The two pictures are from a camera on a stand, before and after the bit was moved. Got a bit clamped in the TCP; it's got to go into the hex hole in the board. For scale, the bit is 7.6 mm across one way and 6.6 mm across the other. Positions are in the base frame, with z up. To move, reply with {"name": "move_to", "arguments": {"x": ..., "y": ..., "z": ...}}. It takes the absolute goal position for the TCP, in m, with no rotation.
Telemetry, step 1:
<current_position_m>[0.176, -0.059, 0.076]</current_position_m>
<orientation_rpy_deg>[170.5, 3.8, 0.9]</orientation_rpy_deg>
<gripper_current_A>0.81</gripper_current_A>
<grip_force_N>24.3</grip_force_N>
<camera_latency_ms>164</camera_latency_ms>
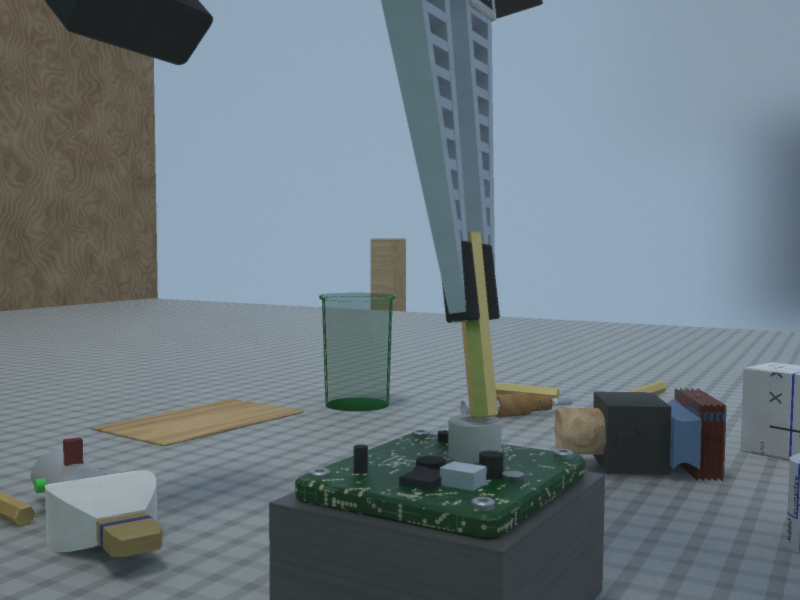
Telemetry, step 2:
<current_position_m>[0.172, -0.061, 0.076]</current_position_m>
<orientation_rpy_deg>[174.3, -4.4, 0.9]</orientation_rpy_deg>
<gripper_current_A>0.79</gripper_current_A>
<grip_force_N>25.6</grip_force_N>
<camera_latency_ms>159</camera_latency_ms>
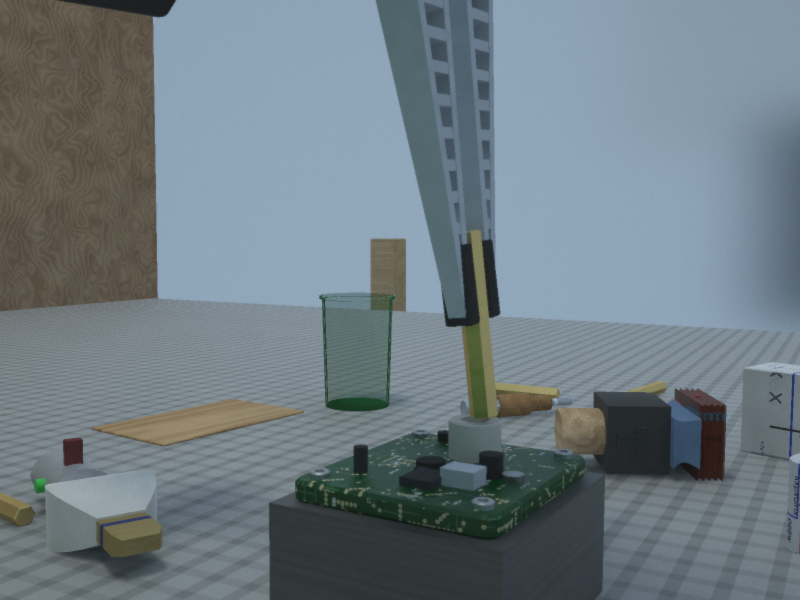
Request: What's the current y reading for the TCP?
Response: -0.061 m

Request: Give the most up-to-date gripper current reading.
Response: 0.79 A

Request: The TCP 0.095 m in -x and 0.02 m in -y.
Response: {"name": "move_to", "arguments": {"x": 0.077, "y": -0.081, "z": 0.076}}
